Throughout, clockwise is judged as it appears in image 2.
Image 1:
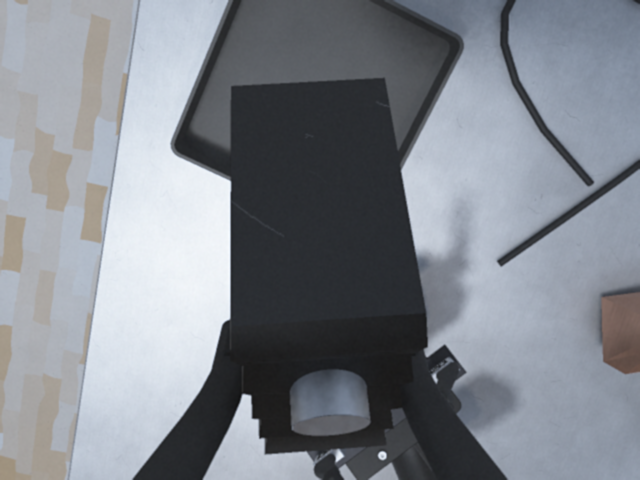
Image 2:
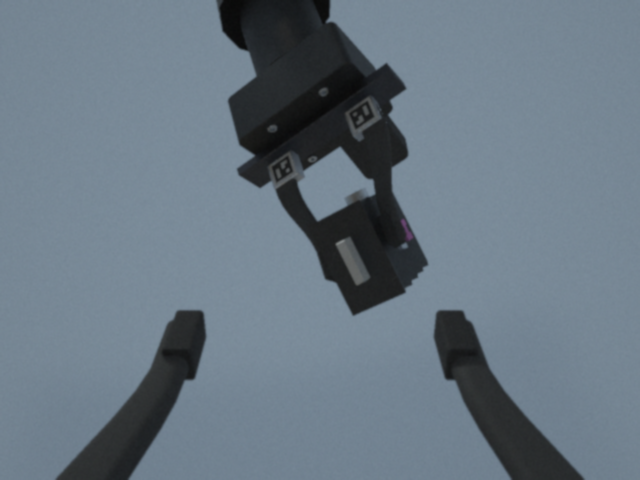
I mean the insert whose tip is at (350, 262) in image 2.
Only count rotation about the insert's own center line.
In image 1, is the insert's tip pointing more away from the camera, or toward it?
away
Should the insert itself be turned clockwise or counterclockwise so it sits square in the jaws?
counterclockwise
